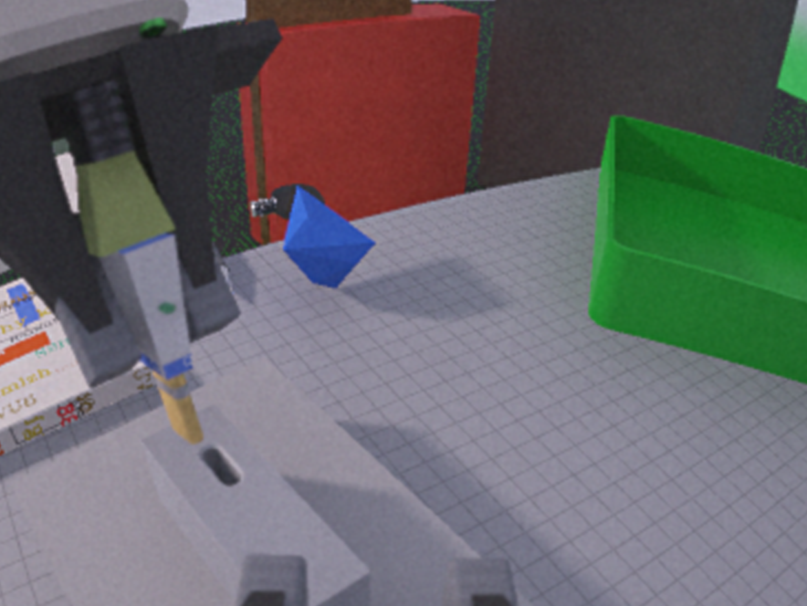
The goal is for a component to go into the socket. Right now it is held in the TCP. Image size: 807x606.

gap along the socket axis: 11.9 mm
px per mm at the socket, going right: 4.8

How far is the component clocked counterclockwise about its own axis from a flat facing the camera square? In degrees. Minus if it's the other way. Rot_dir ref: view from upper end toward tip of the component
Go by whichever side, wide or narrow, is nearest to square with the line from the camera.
16
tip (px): (188, 433)
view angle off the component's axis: 64°

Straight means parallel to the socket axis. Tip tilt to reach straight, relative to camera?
17° away from the camera.

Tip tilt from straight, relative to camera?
17° toward the camera.
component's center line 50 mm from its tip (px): (109, 181)
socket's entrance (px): (220, 464)
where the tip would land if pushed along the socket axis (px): (198, 474)

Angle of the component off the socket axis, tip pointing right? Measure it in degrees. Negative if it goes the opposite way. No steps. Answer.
6

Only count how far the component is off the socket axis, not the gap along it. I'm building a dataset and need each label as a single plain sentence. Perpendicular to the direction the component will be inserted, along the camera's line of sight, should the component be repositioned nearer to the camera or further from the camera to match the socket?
It should be repositioned further from the camera.

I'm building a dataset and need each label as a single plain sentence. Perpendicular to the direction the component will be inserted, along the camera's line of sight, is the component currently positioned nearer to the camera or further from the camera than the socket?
It is positioned nearer to the camera.
